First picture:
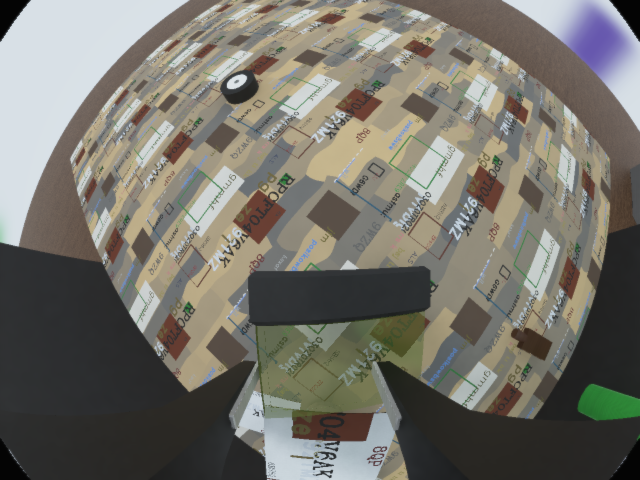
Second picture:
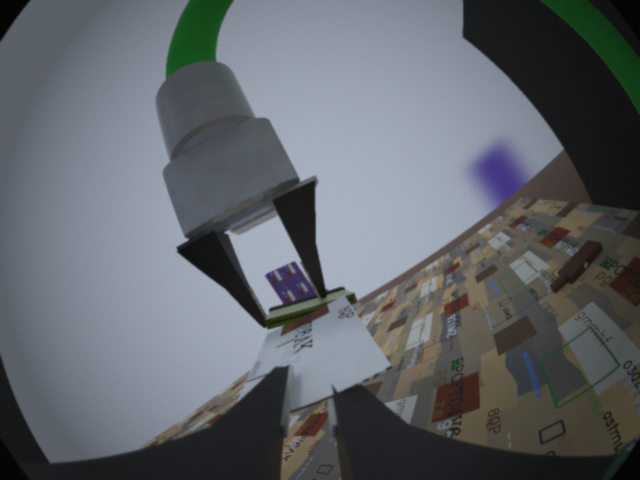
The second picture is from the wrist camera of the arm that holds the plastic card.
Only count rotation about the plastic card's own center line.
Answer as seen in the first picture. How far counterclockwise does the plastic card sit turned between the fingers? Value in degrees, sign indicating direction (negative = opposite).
-27
